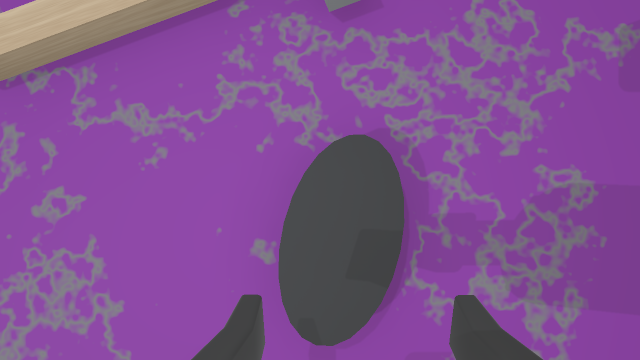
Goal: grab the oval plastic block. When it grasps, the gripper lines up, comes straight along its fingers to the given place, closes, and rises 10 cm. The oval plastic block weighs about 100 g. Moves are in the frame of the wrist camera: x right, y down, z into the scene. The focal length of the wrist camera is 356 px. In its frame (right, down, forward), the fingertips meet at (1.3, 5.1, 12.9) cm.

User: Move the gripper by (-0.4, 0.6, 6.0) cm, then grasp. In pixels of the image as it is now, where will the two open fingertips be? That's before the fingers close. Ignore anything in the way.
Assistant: (274, 287) and (402, 287)

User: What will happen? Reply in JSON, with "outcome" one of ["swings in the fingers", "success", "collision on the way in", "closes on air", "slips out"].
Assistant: {"outcome": "success"}
